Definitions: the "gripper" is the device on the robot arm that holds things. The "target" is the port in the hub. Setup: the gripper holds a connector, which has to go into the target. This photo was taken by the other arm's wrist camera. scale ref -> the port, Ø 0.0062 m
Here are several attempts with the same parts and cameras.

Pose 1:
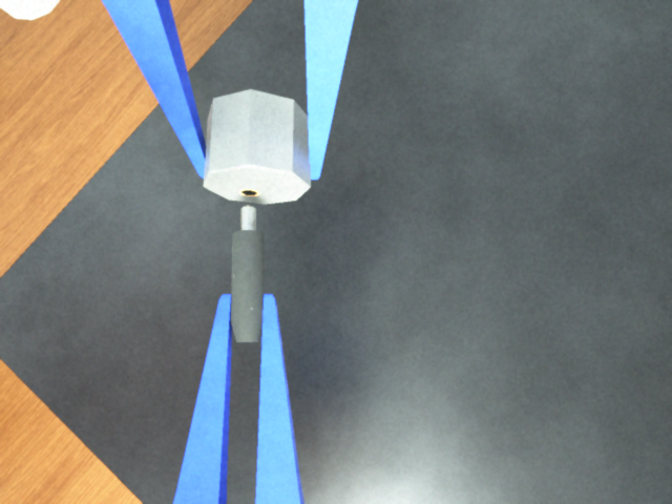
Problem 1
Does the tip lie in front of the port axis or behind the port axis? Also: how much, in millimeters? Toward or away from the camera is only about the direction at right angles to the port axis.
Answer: 0 mm
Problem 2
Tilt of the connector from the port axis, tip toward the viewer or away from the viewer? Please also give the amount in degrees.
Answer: 5° away
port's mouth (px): x=249, y=192

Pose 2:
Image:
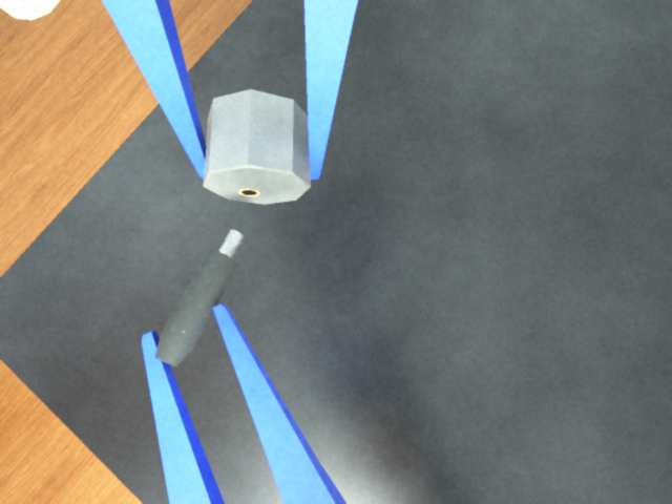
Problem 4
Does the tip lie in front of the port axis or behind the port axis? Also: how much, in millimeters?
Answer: 4 mm in front
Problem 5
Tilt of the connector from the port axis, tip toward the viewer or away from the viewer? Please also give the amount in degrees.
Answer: 4° away
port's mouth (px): x=249, y=192

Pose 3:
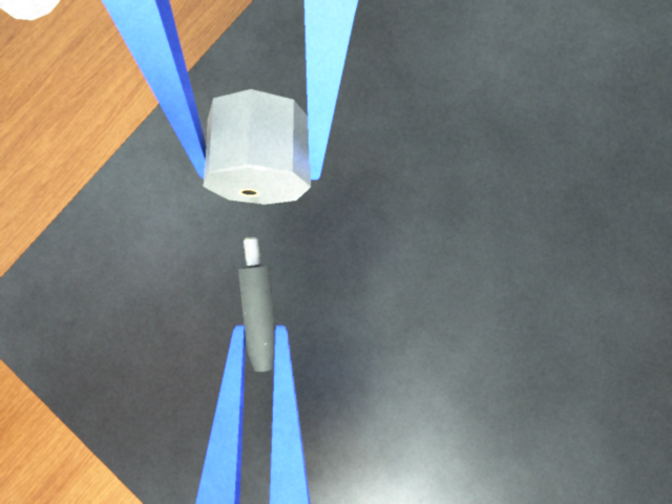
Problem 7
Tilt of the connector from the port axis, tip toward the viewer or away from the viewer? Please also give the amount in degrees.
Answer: 13° toward
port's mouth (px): x=249, y=192

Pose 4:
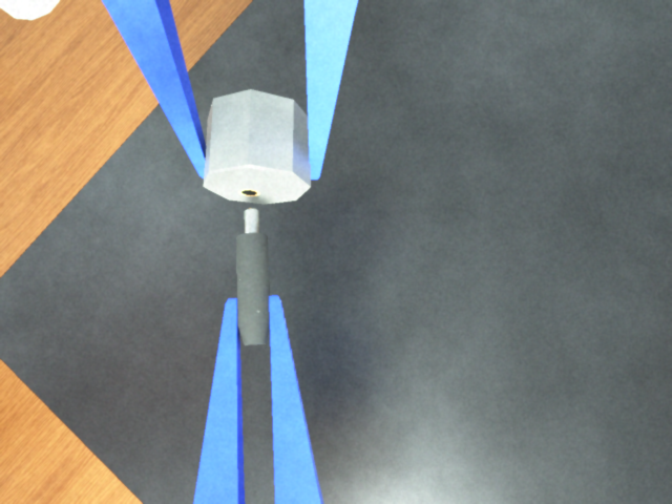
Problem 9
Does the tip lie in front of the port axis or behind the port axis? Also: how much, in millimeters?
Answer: 0 mm
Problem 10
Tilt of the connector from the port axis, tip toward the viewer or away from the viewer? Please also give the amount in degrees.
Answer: 4° away
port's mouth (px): x=249, y=192

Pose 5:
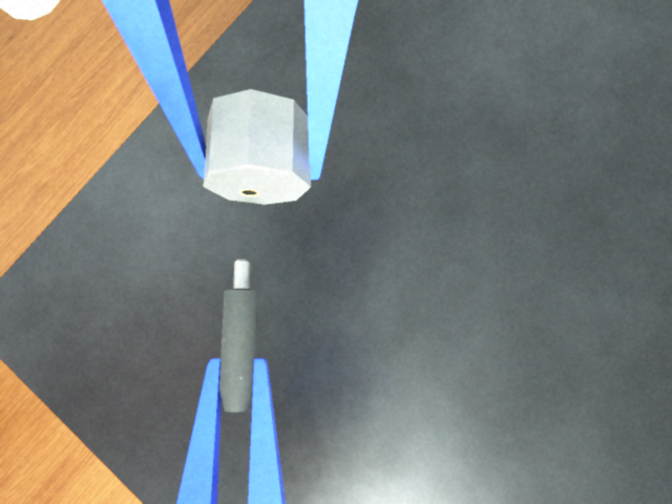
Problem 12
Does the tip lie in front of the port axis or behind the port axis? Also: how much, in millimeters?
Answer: 7 mm in front
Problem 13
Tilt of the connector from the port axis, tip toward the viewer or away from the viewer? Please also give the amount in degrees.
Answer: 0°
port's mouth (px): x=249, y=192

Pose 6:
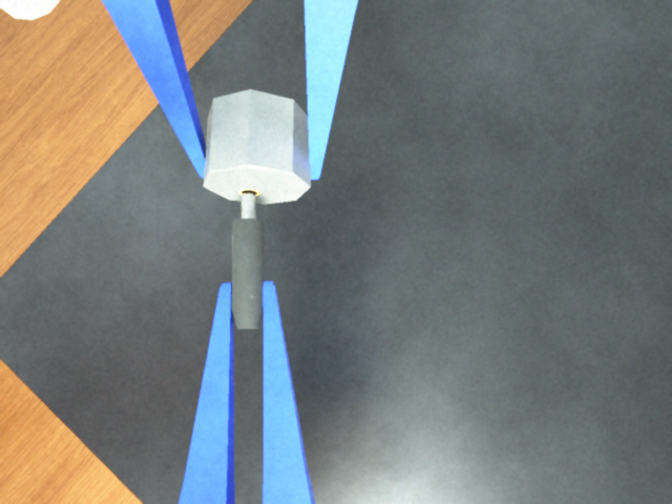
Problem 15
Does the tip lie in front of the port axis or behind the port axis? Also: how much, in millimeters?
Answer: 2 mm in front
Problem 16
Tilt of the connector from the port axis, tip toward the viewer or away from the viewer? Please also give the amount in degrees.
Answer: 1° away
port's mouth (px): x=249, y=192

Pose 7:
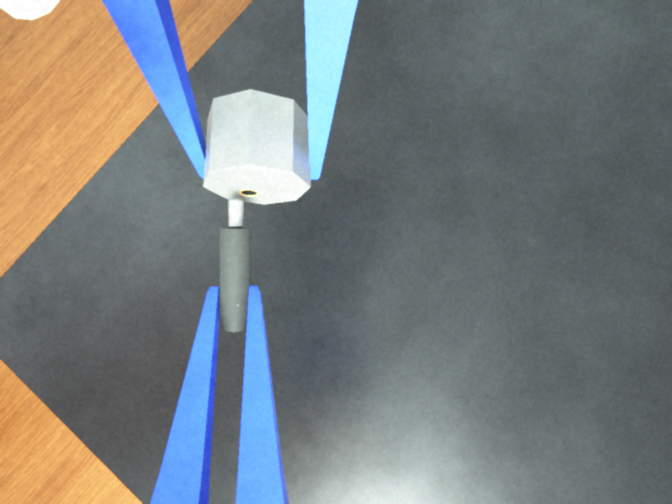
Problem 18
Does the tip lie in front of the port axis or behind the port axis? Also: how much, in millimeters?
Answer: 2 mm in front
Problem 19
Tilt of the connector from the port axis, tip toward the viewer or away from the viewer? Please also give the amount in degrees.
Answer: 17° toward
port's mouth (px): x=249, y=192
